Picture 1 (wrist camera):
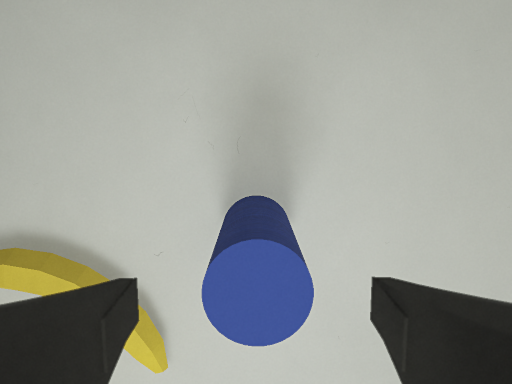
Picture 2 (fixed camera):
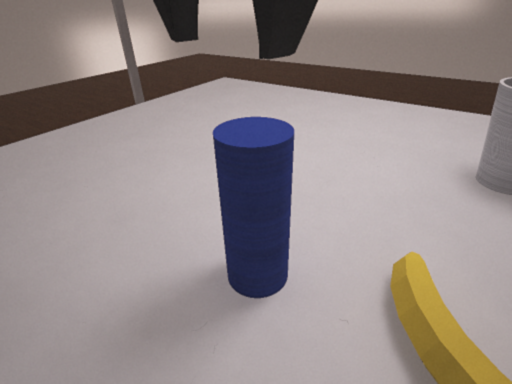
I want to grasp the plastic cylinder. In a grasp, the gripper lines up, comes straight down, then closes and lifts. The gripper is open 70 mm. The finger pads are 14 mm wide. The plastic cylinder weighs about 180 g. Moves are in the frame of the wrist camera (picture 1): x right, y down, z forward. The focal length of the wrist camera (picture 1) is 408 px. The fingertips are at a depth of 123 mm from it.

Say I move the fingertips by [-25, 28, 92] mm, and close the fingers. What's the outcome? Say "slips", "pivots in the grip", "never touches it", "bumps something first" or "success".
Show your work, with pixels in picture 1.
Open fingertips: [140, 306] and [273, 305]
Their height above the table: 76 mm
Way in: a finger hits the plastic cylinder at [280, 341].
Answer: bumps something first

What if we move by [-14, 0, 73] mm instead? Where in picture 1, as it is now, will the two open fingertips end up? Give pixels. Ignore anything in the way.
[153, 259] and [299, 258]

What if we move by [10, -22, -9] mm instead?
[165, 227] and [415, 226]

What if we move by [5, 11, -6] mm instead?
[149, 344] and [394, 343]

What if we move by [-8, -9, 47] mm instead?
[151, 248] and [319, 247]

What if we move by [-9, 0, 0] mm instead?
[109, 299] and [341, 298]

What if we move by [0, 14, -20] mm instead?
[114, 374] and [393, 373]

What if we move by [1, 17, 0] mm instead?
[143, 354] and [375, 353]

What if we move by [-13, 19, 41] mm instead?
[134, 318] and [309, 318]
